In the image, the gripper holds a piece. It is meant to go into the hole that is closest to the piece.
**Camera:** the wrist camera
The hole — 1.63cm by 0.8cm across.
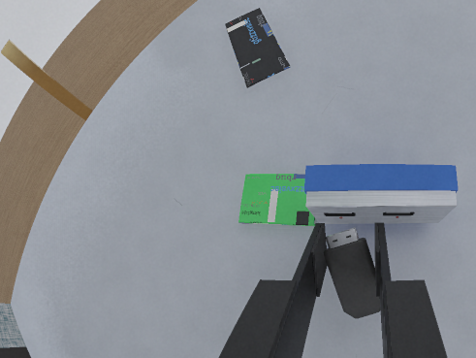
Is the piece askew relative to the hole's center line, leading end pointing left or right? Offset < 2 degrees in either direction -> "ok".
Left

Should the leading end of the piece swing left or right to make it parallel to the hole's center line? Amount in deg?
Right, 18 degrees

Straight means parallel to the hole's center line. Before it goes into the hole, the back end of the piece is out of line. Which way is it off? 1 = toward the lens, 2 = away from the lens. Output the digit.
2

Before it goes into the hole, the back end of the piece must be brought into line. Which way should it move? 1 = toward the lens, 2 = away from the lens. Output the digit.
1

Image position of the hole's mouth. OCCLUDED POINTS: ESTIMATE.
x=339, y=214

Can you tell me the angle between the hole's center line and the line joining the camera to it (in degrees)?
76 degrees

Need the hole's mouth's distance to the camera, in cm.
15.3 cm

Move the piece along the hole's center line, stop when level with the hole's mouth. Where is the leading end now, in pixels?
x=340, y=212

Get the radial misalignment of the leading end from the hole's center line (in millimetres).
4 mm
